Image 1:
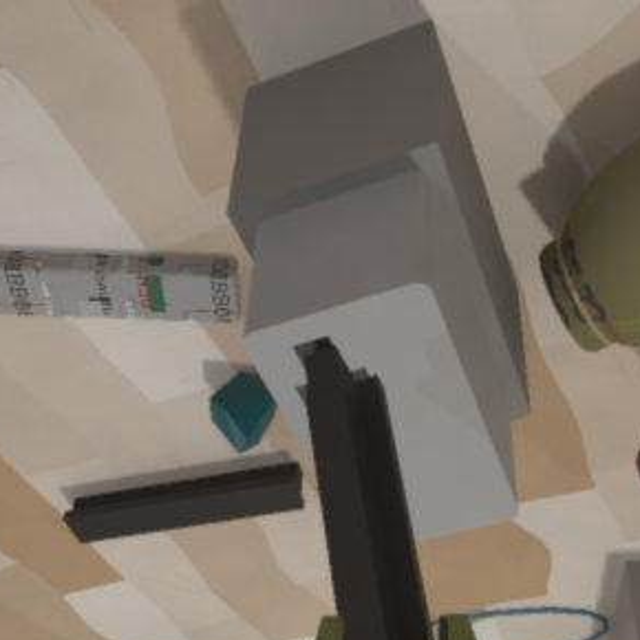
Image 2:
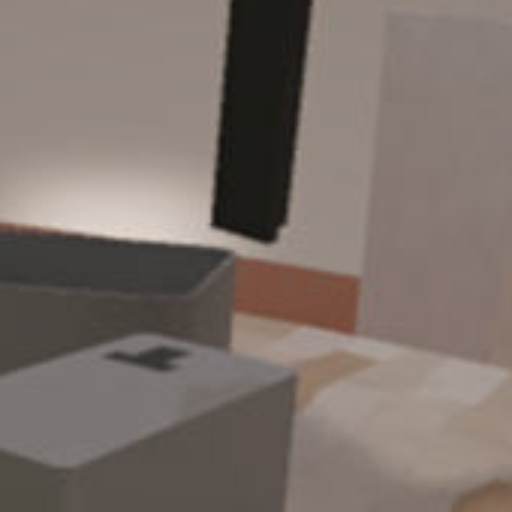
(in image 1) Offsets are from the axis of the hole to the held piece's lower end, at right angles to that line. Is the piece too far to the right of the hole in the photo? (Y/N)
Y
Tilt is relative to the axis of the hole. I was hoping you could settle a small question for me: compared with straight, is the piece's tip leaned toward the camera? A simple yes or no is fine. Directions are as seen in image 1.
Yes
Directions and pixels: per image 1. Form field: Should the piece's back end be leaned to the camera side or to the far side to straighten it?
The back end should be leaned 4° to the camera side.
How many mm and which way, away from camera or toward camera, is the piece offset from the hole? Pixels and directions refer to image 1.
19 mm toward the camera.
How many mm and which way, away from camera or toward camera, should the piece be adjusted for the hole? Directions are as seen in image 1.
19 mm away from the camera.
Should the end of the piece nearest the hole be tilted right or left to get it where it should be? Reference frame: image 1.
right
